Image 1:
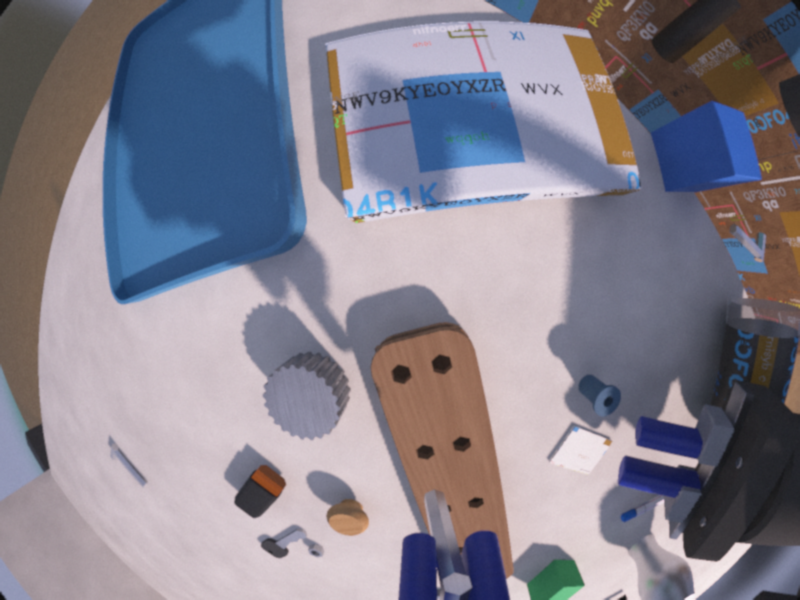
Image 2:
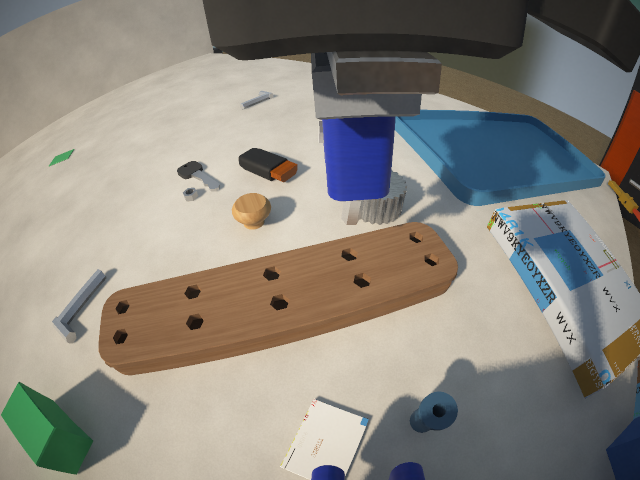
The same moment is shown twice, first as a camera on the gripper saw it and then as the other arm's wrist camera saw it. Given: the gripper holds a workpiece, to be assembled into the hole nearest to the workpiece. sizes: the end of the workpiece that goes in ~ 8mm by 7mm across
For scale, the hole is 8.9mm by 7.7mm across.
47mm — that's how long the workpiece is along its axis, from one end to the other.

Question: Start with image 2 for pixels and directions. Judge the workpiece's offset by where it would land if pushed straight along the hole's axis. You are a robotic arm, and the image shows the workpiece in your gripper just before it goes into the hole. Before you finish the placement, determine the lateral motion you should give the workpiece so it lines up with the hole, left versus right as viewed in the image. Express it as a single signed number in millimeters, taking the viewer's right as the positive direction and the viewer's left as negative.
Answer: +1.2 mm
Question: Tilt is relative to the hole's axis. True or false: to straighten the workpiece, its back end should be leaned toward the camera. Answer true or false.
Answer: false
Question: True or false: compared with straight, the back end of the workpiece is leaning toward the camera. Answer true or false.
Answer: true
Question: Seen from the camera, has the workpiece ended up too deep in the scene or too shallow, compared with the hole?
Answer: Too shallow
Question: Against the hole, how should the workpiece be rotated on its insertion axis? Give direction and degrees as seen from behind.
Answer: Anticlockwise 15.8°
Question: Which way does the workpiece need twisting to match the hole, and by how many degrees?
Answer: Counterclockwise, 15.8°
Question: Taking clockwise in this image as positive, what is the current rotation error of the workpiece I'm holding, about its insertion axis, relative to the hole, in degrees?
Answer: +15.8°
